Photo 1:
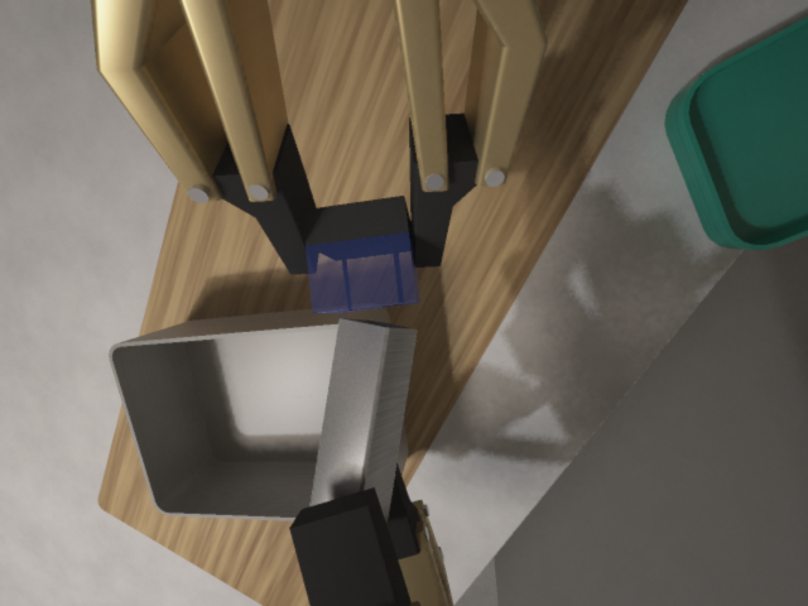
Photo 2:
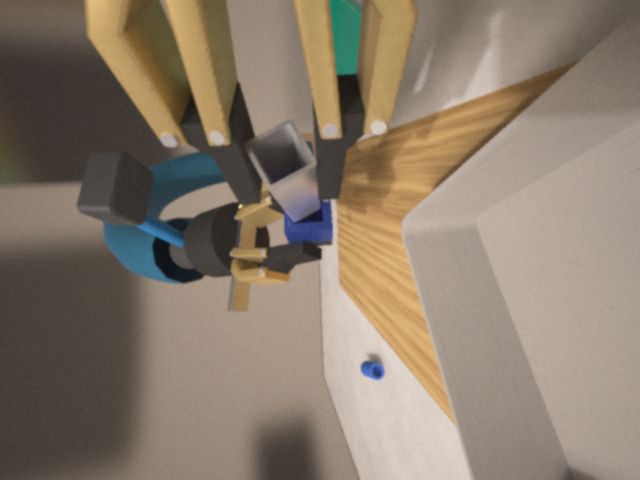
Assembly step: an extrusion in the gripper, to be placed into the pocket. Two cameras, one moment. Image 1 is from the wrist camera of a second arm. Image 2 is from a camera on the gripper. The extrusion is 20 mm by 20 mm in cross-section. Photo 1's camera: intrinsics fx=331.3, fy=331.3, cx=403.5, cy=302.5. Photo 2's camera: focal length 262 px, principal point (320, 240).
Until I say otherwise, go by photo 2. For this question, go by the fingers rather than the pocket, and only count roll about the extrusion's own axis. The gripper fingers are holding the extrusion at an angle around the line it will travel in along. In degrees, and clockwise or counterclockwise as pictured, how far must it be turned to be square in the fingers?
26 degrees, clockwise
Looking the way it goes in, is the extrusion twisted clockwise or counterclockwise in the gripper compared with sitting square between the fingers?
It's twisted counterclockwise in the gripper.
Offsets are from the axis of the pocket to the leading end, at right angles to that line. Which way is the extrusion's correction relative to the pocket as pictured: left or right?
Right
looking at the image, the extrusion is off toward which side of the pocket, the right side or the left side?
the left side
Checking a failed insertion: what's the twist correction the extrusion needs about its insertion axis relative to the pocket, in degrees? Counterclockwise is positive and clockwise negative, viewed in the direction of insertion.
-26°
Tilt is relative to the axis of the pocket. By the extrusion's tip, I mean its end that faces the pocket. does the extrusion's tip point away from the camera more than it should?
yes
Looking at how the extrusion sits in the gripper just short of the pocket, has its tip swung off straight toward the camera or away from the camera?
Its tip has swung 15° away from the camera.
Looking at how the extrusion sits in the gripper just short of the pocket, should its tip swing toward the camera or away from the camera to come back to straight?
Its tip should swing 15° toward the camera.
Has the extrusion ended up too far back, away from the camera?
Yes
